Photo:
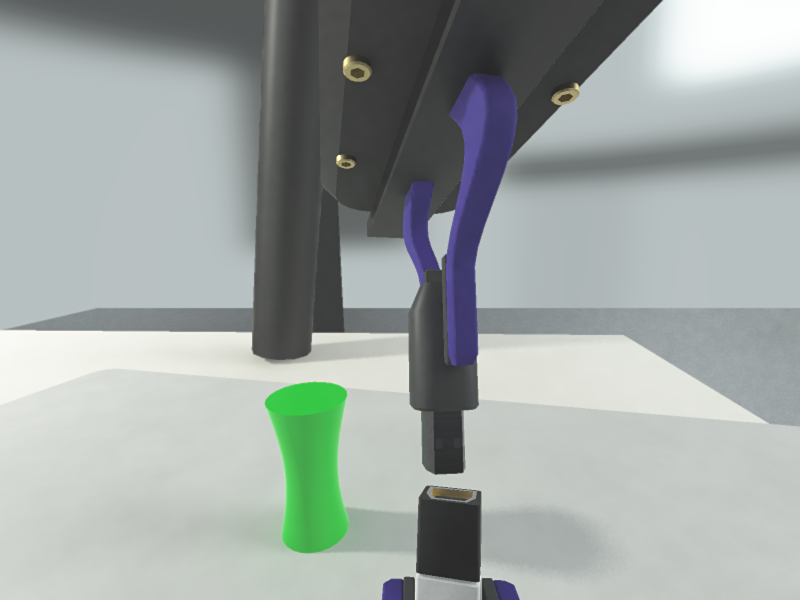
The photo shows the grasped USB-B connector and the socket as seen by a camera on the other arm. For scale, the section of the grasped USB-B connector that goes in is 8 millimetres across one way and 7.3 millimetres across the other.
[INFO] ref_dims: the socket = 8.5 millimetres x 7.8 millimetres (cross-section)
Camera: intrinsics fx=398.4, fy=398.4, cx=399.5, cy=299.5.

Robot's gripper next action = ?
Swing the grasped USB-B connector's back end 3 degrees right and 5 degrees farther from the camera, pivoting on its tip. Roll it 19 degrees clockwise, as seen from its back end. Move the grasped USB-B connector 1 mm right and 4 mm farther from the camera. Then slide it straight in.
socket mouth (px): (451, 494)
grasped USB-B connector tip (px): (444, 469)
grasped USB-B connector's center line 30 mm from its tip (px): (440, 318)
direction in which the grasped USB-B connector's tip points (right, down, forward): [0.01, 0.99, -0.13]
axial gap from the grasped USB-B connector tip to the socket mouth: 6 mm
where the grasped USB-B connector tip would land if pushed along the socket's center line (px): (444, 498)
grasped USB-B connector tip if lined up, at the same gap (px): (451, 465)
